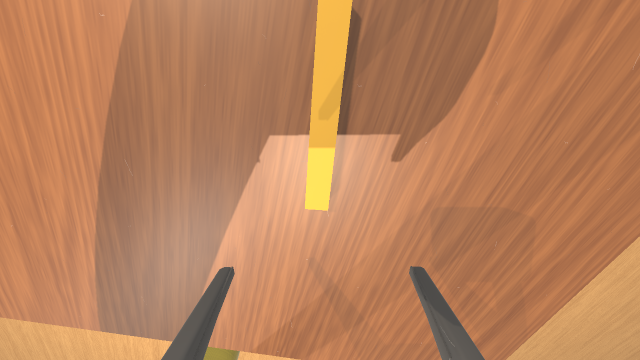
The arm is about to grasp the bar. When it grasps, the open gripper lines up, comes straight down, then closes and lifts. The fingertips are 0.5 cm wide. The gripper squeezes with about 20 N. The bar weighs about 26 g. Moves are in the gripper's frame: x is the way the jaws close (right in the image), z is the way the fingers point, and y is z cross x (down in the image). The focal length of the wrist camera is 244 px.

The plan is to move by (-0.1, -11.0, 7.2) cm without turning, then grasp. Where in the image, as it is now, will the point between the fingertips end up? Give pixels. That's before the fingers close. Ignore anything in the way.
(317, 23)

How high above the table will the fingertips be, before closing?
0.5 cm

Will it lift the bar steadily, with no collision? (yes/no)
yes

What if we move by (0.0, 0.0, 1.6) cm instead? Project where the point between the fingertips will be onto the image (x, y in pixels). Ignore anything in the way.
(321, 247)

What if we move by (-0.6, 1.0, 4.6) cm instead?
(312, 227)

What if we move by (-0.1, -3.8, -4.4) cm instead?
(318, 296)

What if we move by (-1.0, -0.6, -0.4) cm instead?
(301, 268)

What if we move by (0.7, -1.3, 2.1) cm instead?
(334, 221)

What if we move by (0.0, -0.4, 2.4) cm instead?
(321, 232)

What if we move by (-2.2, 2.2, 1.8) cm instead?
(285, 272)
